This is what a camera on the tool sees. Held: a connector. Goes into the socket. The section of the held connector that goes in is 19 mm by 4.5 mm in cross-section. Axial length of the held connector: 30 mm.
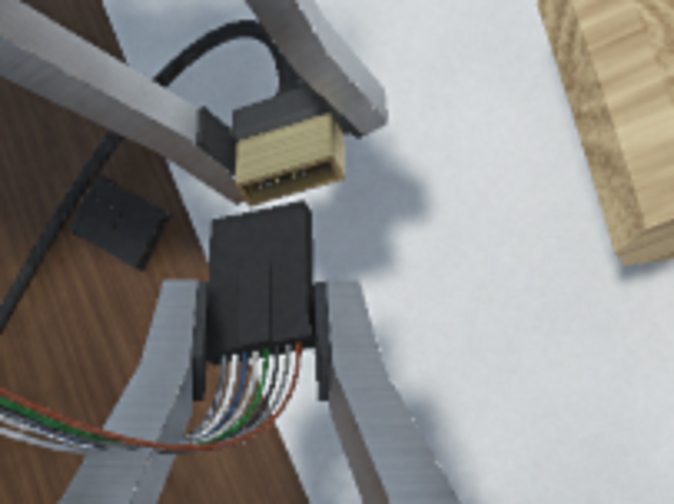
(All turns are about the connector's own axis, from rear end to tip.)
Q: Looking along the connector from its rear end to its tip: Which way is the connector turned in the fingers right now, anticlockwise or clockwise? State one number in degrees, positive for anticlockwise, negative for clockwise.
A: 21

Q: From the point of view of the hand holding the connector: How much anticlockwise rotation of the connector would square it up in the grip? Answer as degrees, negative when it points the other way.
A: -21

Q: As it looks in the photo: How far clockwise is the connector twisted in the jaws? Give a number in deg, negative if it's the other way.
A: -21
